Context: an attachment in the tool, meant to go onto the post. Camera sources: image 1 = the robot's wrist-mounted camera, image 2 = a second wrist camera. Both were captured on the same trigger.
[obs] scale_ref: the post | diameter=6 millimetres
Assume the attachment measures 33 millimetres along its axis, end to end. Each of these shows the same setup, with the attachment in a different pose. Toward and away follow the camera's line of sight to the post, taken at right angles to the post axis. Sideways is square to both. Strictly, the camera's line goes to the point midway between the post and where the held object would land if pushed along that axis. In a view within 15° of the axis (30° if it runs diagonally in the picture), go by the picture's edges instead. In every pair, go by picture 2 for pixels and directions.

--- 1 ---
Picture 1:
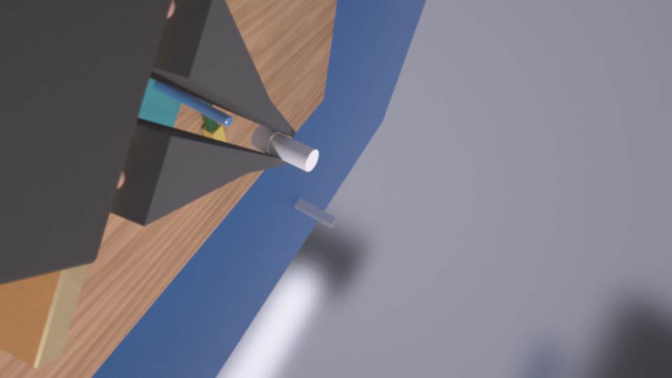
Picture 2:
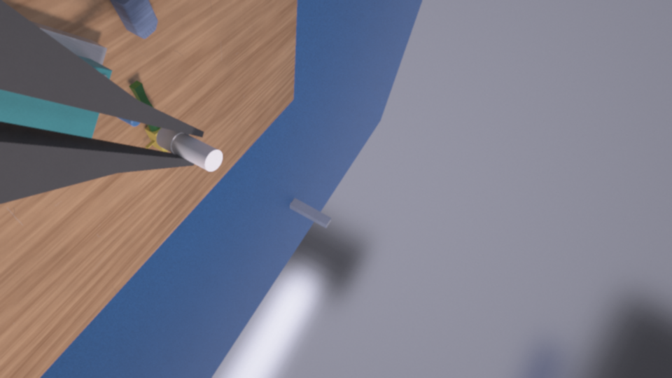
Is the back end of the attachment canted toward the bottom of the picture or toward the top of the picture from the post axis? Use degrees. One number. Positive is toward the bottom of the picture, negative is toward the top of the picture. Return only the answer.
-1
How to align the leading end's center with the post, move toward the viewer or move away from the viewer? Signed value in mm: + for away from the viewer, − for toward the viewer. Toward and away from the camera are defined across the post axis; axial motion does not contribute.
-3.8
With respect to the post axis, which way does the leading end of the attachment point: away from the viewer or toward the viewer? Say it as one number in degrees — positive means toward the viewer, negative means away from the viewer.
-10
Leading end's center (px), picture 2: [166, 136]

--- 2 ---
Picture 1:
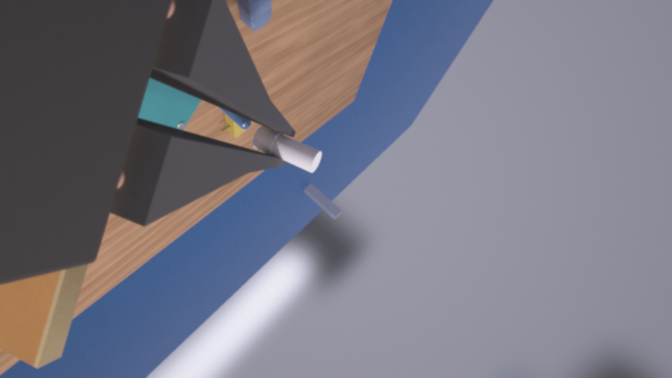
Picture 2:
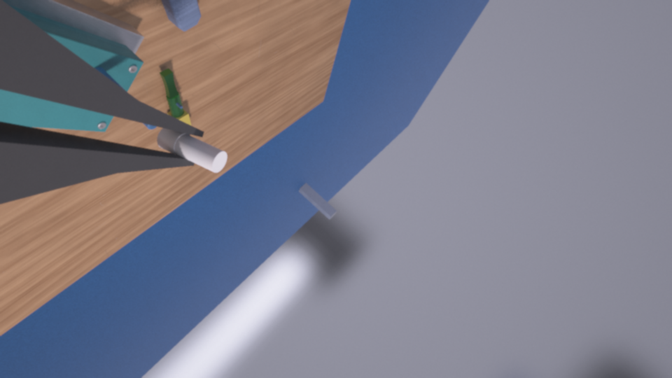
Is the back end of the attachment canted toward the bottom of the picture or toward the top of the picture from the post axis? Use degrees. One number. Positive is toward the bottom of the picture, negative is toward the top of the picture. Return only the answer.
-16
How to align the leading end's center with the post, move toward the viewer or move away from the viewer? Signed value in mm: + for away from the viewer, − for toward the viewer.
-2.2
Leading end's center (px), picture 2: [166, 136]

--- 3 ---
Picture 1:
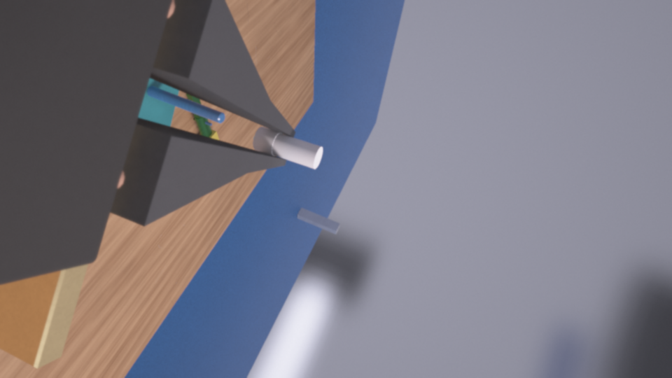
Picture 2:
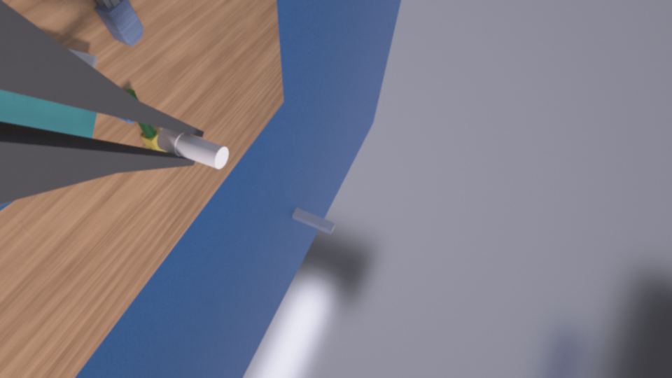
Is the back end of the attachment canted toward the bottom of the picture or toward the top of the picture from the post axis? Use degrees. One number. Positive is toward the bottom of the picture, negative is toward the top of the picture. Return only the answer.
-2
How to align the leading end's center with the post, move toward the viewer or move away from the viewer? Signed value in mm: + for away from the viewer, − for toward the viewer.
3.0
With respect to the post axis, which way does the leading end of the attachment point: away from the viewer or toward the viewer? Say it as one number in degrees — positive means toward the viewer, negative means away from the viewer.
-1
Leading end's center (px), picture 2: [165, 138]

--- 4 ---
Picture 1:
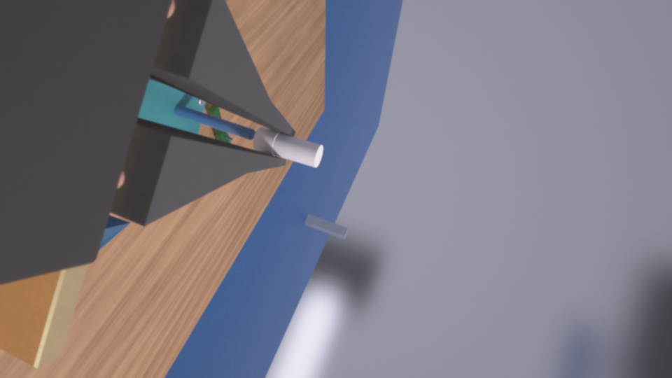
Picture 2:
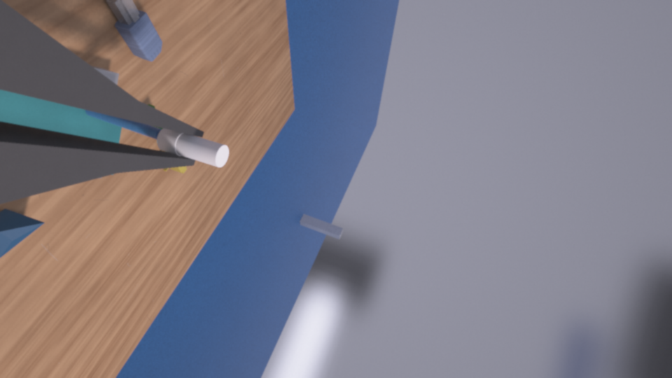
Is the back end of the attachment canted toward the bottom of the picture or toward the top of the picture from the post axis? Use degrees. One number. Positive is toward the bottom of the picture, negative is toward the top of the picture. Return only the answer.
-2
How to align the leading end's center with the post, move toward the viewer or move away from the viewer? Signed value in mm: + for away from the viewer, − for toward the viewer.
1.6
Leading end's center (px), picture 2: [165, 138]

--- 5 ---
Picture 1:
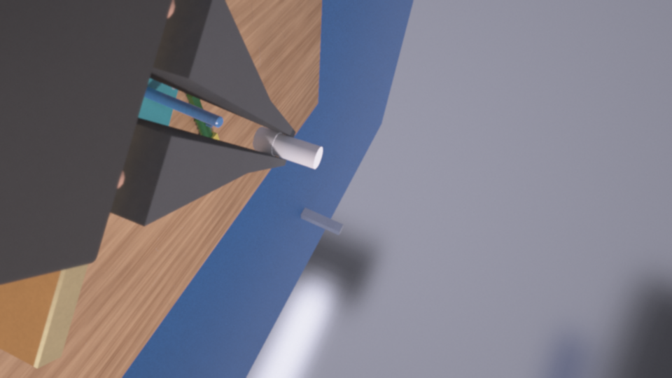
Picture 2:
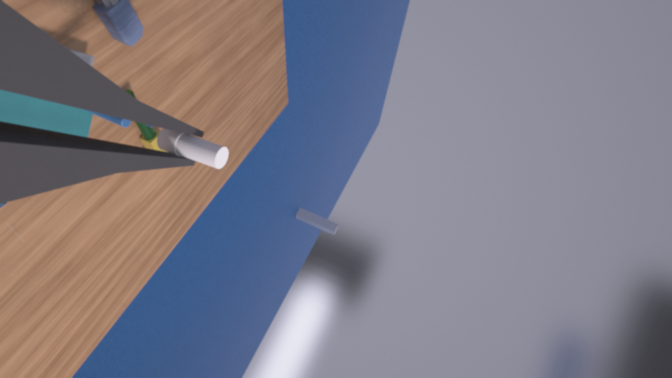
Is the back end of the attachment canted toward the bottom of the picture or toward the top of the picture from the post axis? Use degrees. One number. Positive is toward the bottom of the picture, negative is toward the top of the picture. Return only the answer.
-4
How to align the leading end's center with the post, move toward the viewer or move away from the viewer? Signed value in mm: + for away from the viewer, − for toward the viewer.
-3.8
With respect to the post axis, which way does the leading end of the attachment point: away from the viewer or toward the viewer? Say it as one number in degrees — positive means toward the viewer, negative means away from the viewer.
-1
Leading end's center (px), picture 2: [165, 138]

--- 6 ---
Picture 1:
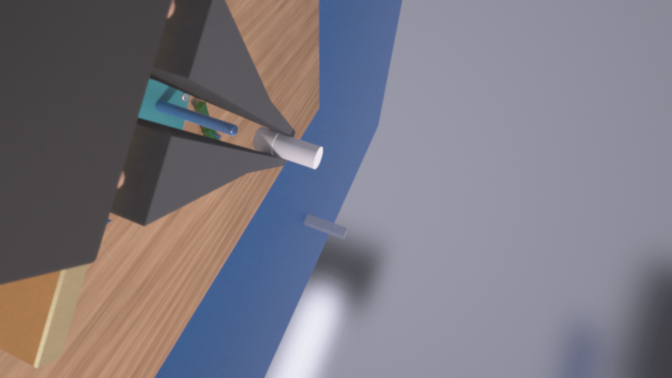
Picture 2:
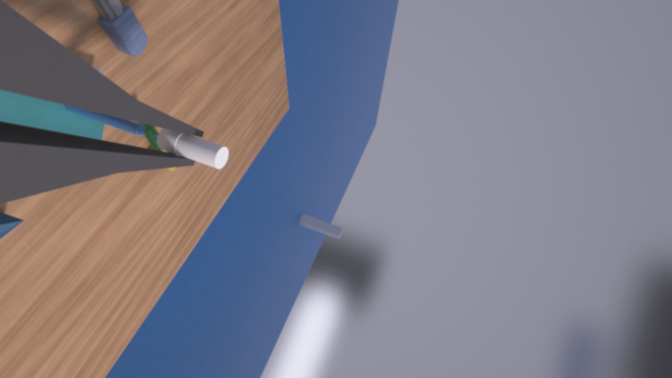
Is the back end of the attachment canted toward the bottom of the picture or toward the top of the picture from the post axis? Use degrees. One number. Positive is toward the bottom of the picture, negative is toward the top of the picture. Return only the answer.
0
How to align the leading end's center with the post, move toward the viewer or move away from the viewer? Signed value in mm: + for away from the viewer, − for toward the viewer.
-3.5
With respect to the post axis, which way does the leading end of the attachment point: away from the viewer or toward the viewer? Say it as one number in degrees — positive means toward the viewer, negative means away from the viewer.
0
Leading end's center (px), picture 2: [165, 138]
